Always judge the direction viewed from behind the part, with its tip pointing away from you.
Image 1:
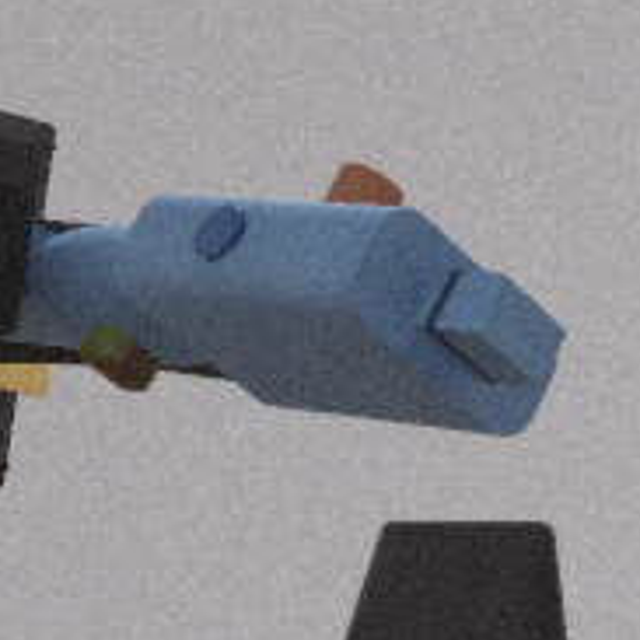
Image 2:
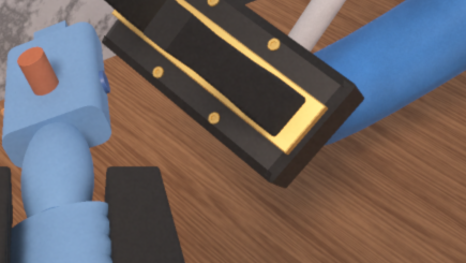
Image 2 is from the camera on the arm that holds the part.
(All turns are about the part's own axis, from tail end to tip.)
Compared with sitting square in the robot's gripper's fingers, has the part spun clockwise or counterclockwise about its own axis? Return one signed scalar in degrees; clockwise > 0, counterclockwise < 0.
-23
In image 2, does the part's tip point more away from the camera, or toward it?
Away
